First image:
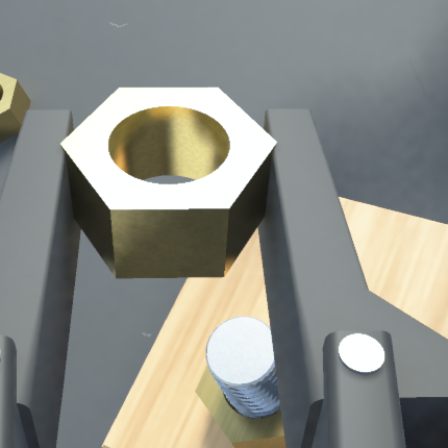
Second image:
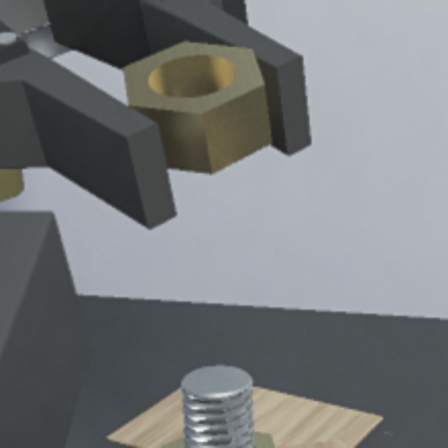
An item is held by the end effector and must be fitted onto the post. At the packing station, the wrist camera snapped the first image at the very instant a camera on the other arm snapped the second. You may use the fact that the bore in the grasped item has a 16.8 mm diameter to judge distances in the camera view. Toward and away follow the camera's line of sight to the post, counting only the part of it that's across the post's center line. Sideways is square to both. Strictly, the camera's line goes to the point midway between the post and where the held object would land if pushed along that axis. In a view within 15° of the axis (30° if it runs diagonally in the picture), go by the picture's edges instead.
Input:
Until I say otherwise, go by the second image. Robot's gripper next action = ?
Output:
Swing the item's rear end 6° to the right and 19° further from the camera, pivoting on its lower end. Then slide it straight on.
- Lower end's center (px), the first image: (169, 213)
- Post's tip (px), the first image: (241, 349)
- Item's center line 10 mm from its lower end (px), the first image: (169, 162)
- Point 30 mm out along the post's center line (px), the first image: (206, 284)
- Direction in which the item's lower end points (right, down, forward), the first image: [-0.01, 0.73, 0.68]
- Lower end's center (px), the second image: (203, 136)
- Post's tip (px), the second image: (216, 379)
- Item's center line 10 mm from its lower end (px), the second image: (195, 92)
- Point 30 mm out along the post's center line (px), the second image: (210, 251)
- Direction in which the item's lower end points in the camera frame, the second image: [0.02, 0.75, 0.67]
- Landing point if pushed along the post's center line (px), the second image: (215, 379)
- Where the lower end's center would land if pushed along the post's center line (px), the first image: (242, 350)
